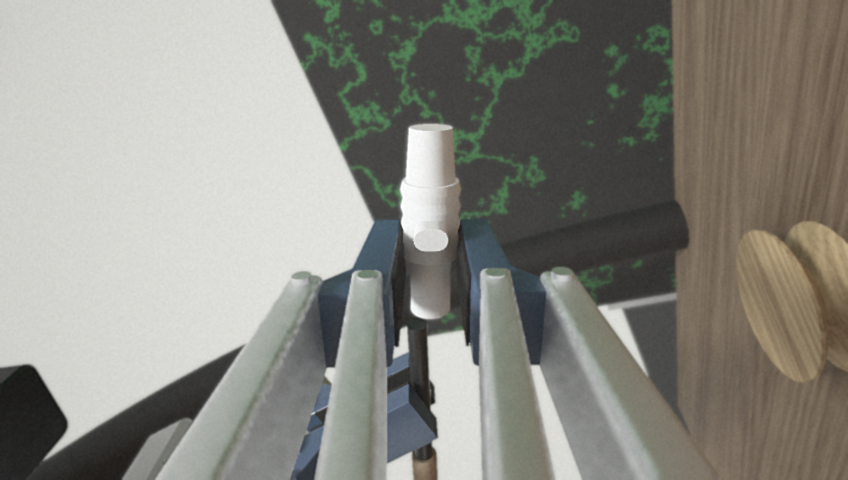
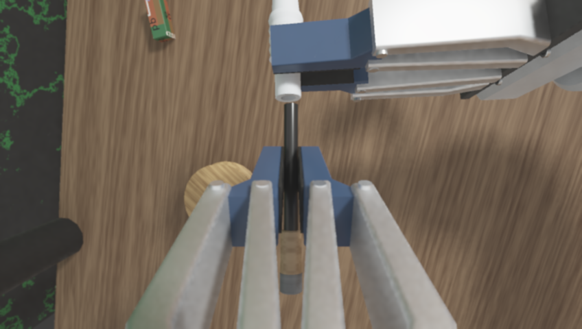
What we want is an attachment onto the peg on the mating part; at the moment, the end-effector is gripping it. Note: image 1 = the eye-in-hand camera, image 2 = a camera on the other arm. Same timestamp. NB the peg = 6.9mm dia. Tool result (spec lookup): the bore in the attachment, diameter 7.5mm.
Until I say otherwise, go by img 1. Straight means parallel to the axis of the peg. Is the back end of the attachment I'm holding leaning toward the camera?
No.
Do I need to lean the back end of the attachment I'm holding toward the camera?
Yes.
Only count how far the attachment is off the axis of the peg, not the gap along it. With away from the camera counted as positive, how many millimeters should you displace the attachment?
-1 mm
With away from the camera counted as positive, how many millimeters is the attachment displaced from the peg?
1 mm
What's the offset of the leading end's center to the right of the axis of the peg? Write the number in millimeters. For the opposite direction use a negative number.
5
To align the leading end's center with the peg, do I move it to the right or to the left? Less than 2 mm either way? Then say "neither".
left
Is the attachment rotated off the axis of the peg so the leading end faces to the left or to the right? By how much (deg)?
left, 2.2°
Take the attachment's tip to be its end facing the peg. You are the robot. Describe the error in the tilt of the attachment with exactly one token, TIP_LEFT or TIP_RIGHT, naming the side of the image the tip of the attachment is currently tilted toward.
TIP_LEFT
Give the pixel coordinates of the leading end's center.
(430, 309)
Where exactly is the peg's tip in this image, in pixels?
(416, 324)
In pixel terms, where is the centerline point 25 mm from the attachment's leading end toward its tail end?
(430, 239)
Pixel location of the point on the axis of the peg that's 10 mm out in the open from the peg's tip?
(415, 298)
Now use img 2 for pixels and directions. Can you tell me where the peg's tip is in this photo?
(291, 104)
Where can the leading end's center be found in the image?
(288, 98)
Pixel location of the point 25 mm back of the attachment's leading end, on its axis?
(286, 51)
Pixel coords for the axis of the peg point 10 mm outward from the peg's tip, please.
(291, 85)
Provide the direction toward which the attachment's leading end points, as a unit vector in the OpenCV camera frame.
[0.03, 0.99, -0.13]
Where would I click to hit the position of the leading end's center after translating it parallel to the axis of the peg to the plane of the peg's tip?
(288, 107)
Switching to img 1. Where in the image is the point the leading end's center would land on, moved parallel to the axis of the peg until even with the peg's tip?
(430, 321)
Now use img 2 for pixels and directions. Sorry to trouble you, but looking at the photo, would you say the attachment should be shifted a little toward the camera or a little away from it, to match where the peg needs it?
toward
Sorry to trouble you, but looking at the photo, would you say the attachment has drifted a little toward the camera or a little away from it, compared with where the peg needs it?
away
